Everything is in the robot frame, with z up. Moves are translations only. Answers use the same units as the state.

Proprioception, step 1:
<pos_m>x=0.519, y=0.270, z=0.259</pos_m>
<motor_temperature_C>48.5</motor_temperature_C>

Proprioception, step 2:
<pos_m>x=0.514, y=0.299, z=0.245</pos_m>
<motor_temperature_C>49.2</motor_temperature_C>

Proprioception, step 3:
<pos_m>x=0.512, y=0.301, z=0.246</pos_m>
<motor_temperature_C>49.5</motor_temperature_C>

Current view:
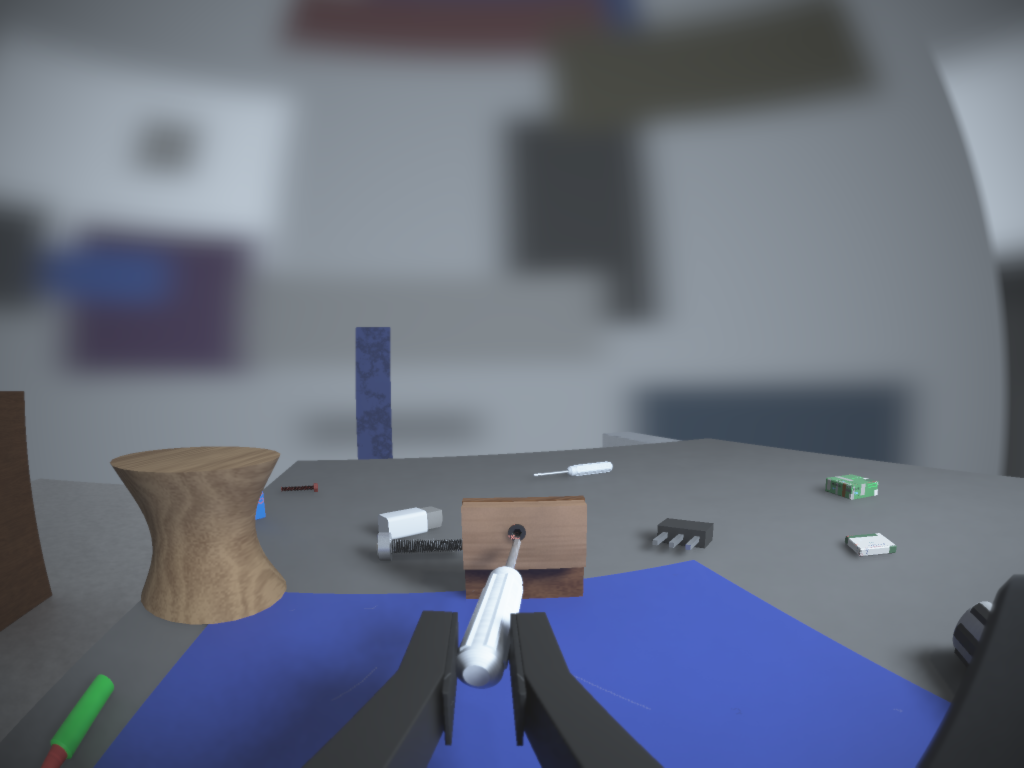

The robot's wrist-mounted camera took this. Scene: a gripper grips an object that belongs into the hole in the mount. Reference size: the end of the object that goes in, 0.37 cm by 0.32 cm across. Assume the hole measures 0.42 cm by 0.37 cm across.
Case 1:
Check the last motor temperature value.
49.5 C
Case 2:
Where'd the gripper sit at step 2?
x=0.514, y=0.299, z=0.245
